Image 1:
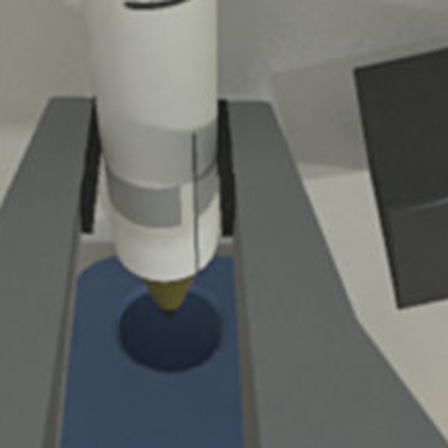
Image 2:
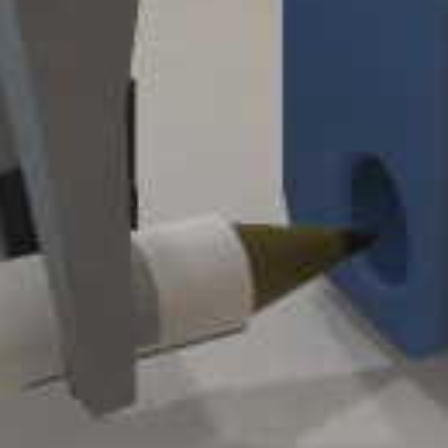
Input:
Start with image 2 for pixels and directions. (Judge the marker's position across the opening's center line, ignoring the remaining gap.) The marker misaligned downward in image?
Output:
Yes

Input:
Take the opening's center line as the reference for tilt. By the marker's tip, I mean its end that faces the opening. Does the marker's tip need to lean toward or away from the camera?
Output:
It needs to lean toward the camera.

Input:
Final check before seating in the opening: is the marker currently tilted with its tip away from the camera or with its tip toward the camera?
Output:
It is tilted with its tip 4° away from the camera.

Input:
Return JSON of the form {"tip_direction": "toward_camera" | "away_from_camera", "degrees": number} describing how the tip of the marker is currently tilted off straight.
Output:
{"tip_direction": "away_from_camera", "degrees": 4}

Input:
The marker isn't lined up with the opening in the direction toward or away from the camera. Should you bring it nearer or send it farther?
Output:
Nearer

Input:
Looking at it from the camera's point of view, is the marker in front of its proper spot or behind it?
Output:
behind
